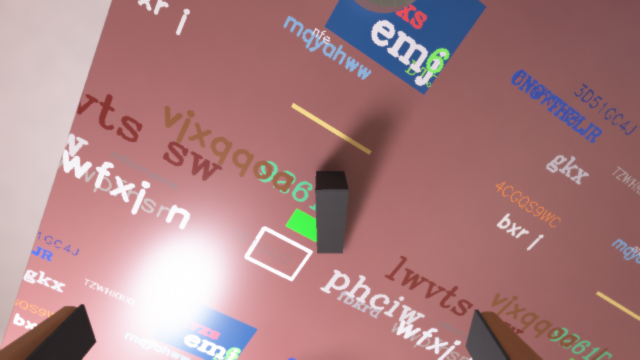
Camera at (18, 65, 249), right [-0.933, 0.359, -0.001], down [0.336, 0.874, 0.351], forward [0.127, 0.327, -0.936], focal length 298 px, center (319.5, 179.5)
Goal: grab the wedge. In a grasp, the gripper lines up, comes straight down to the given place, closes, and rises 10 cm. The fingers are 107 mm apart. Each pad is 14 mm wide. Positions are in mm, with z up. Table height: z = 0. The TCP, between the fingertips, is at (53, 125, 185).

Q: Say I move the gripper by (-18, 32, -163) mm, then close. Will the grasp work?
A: Yes

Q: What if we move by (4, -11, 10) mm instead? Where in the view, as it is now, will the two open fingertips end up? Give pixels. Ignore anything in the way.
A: (20, 329) and (465, 335)

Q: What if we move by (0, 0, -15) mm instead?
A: (124, 286) and (448, 291)

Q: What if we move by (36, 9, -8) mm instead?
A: (33, 354) and (356, 359)

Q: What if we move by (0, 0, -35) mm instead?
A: (156, 250) and (428, 254)

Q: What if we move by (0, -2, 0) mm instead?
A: (87, 318) and (468, 323)
